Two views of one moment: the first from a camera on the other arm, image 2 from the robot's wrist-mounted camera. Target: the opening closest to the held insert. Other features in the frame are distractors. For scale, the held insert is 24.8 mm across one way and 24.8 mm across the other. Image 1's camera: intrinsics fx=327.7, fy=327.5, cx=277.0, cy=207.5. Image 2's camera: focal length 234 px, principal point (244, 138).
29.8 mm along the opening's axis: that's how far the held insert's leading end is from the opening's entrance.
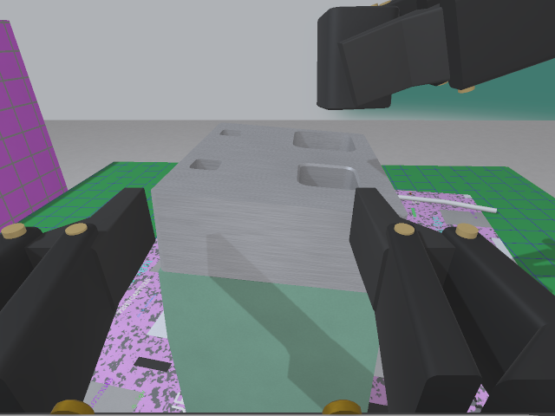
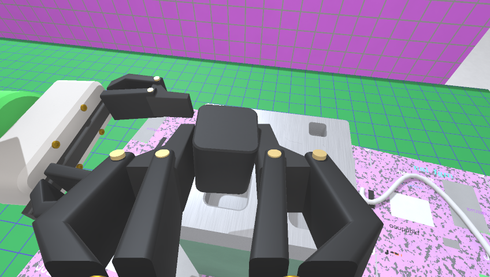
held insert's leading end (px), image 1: (351, 106)
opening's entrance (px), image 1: (328, 175)
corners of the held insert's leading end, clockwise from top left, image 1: (316, 106), (370, 103), (391, 107), (328, 110)
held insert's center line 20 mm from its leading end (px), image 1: (354, 51)
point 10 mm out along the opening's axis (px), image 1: (331, 153)
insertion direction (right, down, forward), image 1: [-0.06, 0.88, 0.47]
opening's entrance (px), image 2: (228, 187)
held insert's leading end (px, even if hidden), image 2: (222, 171)
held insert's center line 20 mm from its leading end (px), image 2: (225, 146)
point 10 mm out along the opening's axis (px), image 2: (227, 179)
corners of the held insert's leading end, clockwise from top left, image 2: (201, 150), (246, 154), (246, 194), (195, 191)
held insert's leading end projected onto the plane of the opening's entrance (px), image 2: (226, 195)
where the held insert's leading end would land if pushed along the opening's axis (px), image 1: (340, 176)
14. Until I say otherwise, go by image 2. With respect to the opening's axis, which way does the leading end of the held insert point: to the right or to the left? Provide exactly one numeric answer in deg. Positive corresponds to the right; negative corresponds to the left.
-8
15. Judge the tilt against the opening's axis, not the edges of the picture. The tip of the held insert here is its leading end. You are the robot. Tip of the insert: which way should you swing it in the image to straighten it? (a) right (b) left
a
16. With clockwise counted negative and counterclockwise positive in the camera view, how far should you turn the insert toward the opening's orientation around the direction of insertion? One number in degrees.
-9°
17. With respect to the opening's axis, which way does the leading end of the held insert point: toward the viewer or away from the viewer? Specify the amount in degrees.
toward, 3°
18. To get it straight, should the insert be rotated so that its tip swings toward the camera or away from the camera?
Away from the camera
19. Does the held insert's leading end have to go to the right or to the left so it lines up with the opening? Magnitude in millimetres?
right, 1.7 mm
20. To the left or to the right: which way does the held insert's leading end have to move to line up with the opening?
right
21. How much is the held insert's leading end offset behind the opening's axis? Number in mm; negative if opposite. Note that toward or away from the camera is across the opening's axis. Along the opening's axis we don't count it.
-5.0
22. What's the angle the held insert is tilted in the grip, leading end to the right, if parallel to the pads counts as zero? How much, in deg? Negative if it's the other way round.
-7
